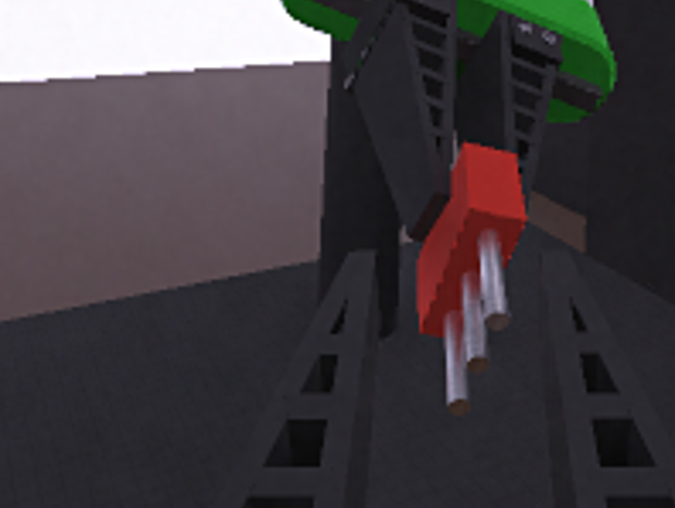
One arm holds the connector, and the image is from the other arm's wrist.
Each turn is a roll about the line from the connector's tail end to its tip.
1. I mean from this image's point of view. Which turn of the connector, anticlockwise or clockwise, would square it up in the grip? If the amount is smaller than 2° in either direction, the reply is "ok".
clockwise
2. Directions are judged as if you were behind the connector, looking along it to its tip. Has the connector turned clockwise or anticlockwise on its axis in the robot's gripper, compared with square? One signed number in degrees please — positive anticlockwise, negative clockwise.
-9
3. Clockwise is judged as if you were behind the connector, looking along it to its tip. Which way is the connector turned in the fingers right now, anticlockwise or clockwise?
clockwise
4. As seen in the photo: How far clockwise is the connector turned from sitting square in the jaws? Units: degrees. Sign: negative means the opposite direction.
-9
